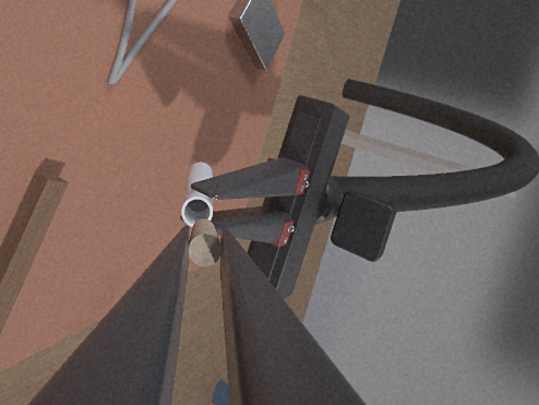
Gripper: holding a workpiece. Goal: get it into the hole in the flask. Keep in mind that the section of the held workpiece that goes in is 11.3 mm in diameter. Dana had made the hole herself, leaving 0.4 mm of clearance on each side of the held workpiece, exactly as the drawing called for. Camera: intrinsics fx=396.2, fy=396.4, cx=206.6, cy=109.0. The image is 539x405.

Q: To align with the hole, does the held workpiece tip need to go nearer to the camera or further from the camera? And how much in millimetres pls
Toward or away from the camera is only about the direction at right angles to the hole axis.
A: nearer, 3.0 mm

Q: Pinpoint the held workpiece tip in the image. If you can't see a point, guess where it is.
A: (203, 230)

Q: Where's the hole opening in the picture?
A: (197, 212)

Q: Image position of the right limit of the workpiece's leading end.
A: (214, 230)

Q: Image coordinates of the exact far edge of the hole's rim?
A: (196, 224)

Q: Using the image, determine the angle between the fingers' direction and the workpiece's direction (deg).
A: 2 degrees

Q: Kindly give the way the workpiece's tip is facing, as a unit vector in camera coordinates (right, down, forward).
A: [-0.03, 0.00, 1.00]

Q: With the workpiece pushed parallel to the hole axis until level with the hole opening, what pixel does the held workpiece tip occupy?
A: (203, 218)
